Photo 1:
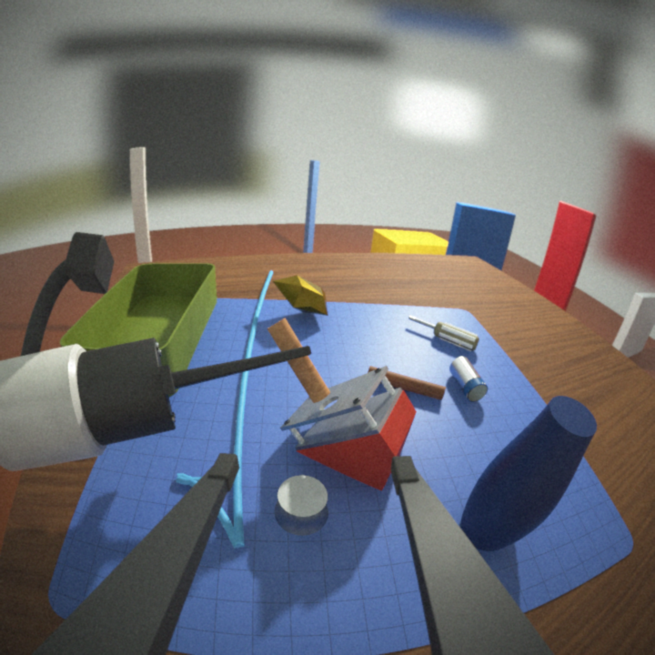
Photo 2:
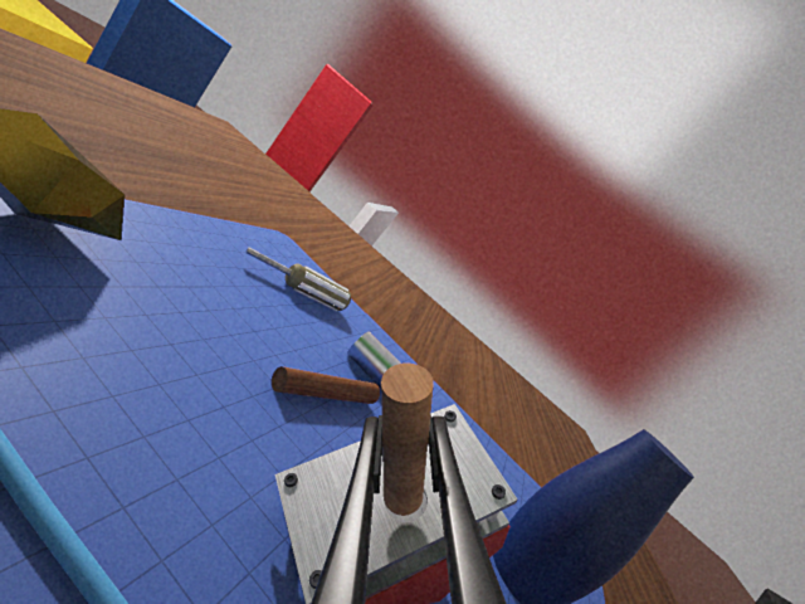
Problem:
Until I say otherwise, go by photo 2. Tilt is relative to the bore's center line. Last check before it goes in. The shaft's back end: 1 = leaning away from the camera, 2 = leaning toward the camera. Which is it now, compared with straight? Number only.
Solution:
1

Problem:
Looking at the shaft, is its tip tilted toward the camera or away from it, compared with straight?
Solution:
toward

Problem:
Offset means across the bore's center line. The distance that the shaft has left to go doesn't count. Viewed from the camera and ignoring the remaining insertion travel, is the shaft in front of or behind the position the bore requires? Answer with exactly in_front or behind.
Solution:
in_front

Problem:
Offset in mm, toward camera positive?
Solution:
2 mm

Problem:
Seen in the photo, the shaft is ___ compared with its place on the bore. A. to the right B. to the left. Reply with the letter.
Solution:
B
